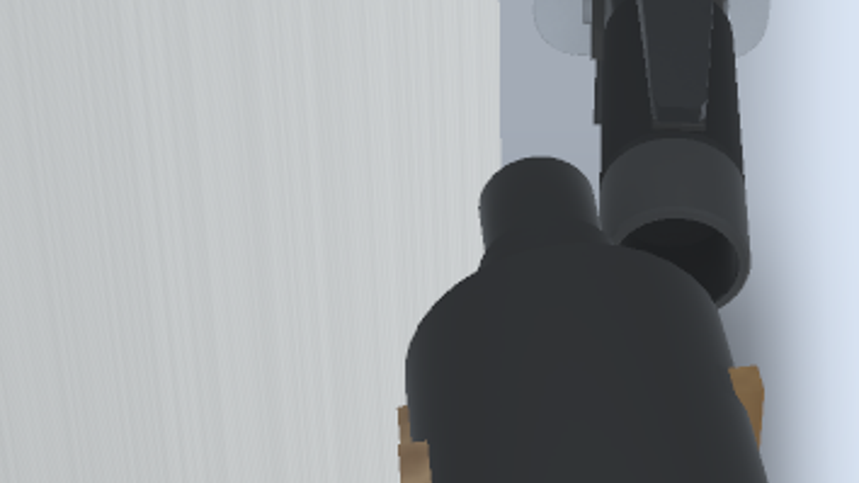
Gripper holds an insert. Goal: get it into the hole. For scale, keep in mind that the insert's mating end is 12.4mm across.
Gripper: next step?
Swing the insert's tail end 9° left, pivoting on its tip. Shift the insert 15.4 mm right and 11.2 mm away from the camera. Then guide it straight in.
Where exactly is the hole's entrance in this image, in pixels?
(674, 267)
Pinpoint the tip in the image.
(535, 199)
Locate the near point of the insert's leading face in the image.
(534, 156)
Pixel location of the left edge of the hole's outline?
(611, 266)
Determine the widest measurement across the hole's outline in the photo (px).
125 px
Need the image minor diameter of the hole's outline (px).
93 px
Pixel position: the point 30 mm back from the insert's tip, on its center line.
(573, 402)
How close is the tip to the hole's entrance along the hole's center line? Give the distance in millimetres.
2.1 mm
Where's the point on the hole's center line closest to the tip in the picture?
(674, 279)
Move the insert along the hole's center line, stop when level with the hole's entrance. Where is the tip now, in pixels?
(536, 187)
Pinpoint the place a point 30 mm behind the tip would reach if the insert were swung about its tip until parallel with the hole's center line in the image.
(522, 403)
